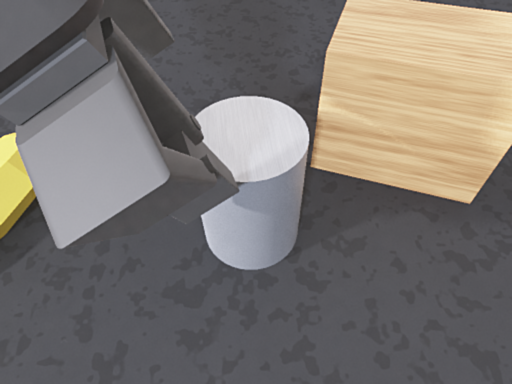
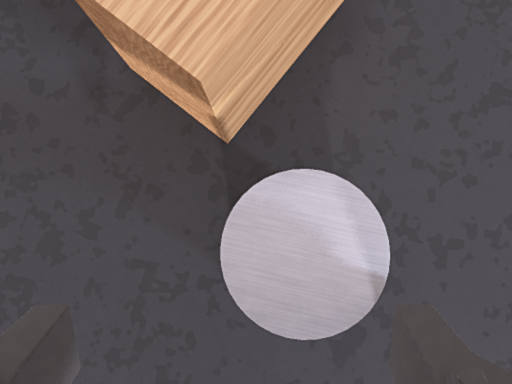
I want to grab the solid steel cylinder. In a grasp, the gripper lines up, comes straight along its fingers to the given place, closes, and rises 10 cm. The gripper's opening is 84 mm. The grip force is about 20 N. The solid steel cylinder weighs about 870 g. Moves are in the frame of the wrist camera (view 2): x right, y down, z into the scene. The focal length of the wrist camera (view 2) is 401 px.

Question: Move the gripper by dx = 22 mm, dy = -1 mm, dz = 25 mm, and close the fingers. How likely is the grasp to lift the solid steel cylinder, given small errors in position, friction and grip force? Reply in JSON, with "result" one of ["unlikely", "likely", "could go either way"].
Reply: {"result": "could go either way"}
